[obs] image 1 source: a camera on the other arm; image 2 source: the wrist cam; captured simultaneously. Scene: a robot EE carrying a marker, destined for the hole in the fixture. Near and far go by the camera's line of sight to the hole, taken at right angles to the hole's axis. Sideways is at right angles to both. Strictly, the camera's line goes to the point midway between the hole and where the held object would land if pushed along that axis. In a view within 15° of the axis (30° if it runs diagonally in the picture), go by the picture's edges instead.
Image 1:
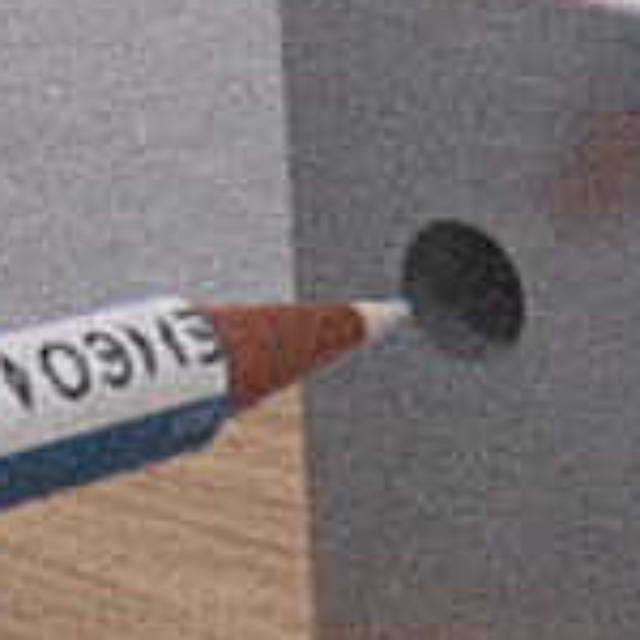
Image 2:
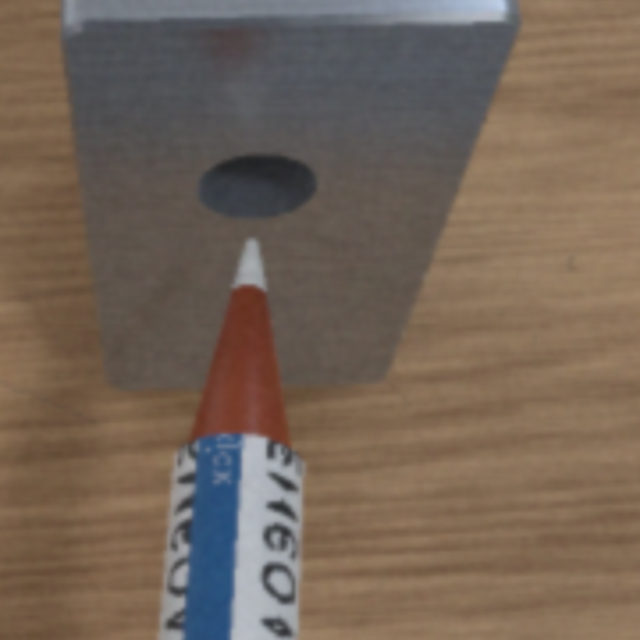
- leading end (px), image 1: [404, 311]
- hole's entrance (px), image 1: [462, 293]
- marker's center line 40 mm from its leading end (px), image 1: [40, 409]
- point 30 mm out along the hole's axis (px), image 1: [245, 408]
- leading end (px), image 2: [252, 243]
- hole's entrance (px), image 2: [257, 188]
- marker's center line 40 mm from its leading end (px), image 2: [231, 582]
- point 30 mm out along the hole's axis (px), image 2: [271, 435]
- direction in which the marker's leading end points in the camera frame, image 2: [0.08, -0.88, 0.47]
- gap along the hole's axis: 0.74 cm
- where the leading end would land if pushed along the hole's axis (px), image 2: [248, 185]
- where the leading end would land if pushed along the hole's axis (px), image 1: [453, 285]
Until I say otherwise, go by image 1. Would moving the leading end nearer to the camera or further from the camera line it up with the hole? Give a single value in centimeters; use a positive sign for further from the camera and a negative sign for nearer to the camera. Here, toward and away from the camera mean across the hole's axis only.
-0.05
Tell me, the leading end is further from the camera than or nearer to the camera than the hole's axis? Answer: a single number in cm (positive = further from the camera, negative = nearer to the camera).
0.05
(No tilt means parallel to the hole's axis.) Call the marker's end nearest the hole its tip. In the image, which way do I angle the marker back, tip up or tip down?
Tip up
